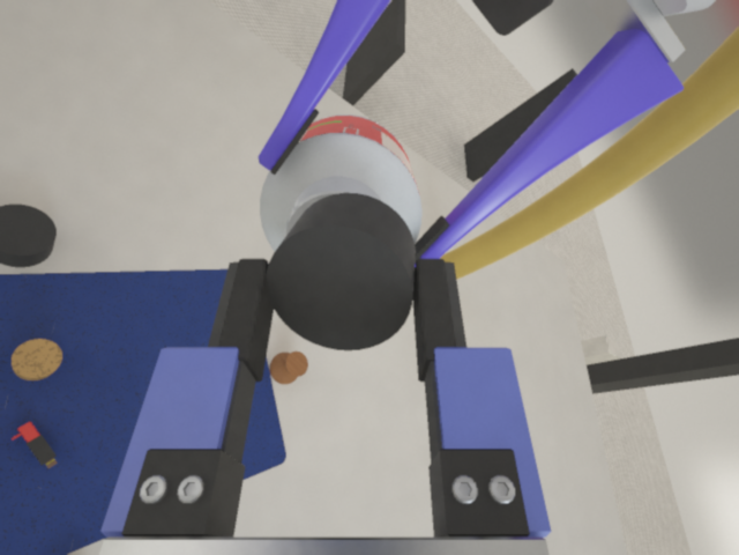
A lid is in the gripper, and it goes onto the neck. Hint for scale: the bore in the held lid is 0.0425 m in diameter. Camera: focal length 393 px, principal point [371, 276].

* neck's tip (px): [337, 242]
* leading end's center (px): [353, 252]
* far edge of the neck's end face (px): [332, 285]
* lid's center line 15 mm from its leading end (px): [345, 272]
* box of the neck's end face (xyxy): [285, 194, 387, 285]
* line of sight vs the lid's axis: 29 degrees
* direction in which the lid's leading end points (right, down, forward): [0.12, -0.51, 0.85]
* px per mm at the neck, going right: 2.6
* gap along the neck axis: 8.1 mm
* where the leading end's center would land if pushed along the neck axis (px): [353, 242]
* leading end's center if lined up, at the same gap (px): [335, 252]
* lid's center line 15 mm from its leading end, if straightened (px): [351, 273]
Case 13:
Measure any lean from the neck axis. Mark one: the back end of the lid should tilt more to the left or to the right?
right
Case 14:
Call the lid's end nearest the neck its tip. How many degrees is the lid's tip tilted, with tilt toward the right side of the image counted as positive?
7°
